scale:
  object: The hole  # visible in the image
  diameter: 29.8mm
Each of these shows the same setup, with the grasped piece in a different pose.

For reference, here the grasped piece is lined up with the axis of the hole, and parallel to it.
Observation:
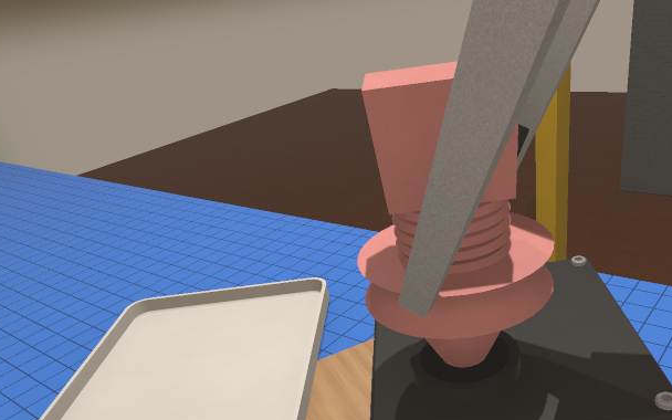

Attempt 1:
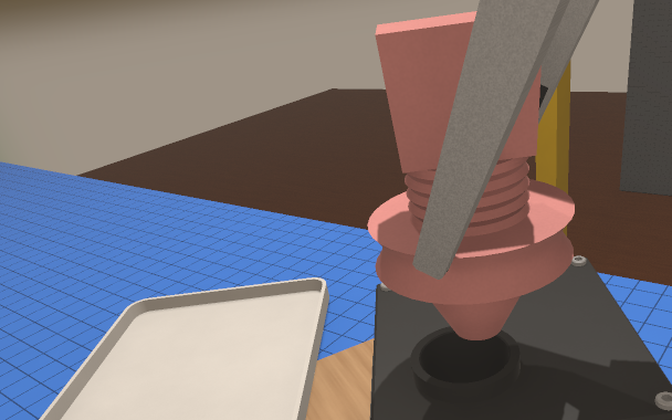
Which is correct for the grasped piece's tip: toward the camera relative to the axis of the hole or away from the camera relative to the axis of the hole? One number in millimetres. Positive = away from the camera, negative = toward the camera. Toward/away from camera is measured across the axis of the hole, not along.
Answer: -1.6
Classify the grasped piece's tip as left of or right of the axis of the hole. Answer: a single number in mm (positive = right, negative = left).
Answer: 5.2
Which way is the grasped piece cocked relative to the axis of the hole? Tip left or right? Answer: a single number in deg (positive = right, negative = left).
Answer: 0
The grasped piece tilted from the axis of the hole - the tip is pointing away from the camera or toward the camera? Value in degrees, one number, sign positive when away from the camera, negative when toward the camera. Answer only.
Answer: 0

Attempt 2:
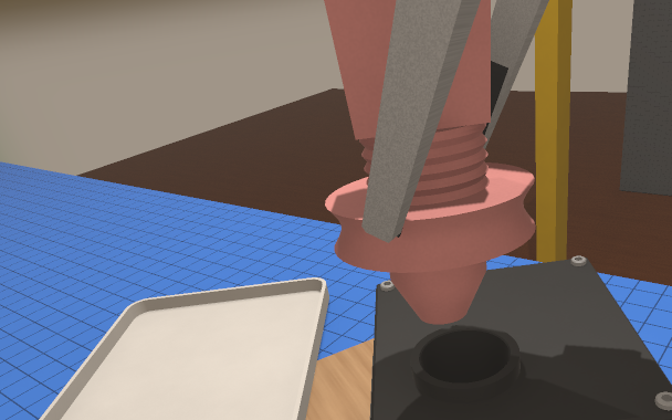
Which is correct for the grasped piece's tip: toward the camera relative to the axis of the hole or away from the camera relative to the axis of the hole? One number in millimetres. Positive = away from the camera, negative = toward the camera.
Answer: -3.6
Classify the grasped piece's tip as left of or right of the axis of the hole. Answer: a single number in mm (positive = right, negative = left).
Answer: -5.5
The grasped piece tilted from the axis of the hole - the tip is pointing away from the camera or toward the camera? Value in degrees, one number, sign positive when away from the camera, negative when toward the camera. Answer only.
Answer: -5

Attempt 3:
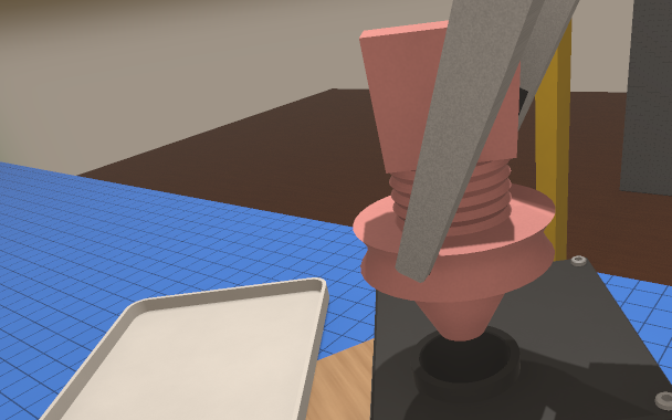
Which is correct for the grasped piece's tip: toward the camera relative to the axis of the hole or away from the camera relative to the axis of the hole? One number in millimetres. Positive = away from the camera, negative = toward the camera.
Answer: 0.2
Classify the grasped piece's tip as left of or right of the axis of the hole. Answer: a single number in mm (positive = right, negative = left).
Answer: 0.1
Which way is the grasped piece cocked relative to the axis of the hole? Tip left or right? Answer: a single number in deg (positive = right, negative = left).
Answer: -1
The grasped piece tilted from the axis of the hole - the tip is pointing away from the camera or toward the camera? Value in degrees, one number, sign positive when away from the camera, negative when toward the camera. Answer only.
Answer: -2

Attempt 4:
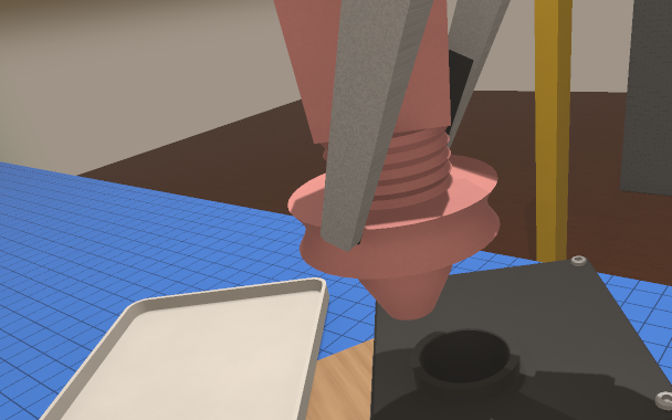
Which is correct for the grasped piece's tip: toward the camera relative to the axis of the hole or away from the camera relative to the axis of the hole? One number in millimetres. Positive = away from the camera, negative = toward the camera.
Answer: -0.3
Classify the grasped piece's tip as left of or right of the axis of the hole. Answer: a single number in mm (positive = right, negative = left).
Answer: -15.3
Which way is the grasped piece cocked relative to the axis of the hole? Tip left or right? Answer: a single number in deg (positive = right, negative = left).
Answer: 0
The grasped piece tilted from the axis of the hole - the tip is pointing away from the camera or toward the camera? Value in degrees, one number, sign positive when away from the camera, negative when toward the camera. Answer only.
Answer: 0

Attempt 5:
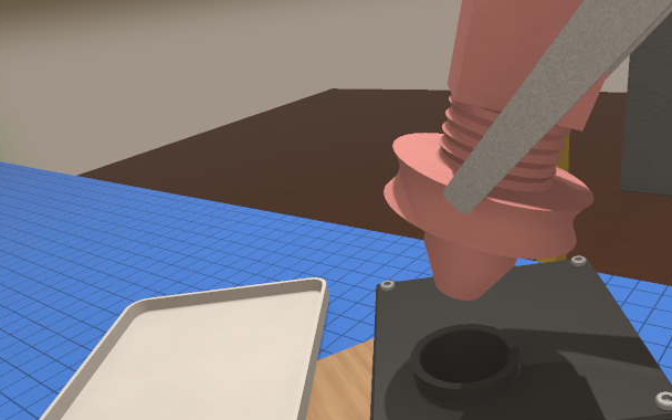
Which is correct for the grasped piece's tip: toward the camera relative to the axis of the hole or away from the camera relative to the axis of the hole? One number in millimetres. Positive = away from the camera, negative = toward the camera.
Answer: 3.9
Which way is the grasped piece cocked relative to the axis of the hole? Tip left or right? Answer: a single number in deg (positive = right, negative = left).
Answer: -20
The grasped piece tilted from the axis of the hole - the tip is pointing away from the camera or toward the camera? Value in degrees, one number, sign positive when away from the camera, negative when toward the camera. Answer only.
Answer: -1

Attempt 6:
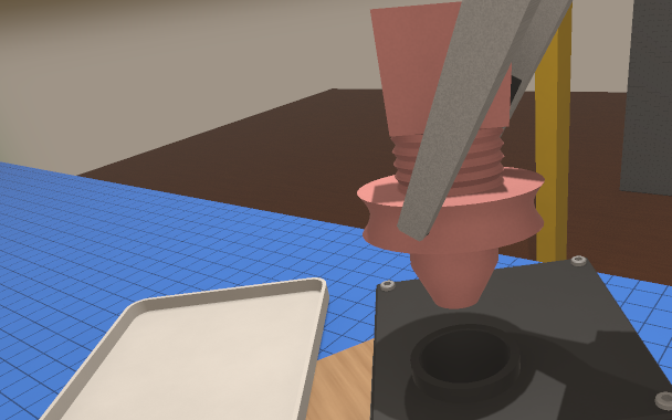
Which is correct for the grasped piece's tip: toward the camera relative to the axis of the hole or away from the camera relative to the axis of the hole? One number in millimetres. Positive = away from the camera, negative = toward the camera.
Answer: 13.5
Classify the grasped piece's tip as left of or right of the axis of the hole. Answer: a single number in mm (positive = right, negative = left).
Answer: -0.8
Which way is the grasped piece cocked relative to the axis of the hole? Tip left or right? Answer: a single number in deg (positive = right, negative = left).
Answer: -2
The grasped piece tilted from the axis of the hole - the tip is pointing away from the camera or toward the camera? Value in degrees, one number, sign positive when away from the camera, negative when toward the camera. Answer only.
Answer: -8

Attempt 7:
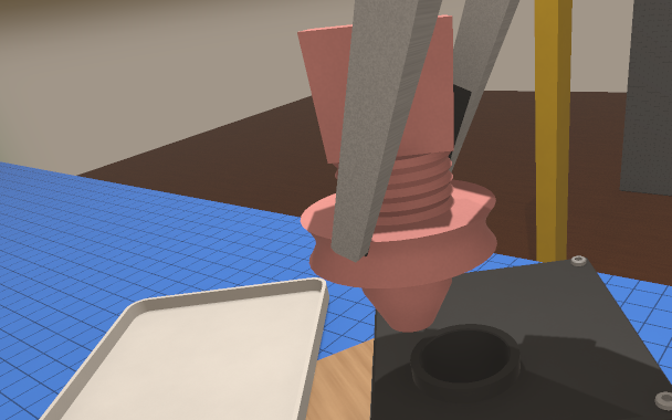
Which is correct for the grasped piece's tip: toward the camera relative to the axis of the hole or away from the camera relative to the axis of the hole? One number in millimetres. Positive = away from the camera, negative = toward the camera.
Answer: 6.0
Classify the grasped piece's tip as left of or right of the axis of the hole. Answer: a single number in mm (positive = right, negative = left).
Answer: -16.1
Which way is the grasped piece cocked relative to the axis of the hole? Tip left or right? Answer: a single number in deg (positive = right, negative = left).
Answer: -2
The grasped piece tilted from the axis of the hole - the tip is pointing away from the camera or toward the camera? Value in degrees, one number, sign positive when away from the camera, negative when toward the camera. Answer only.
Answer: -3
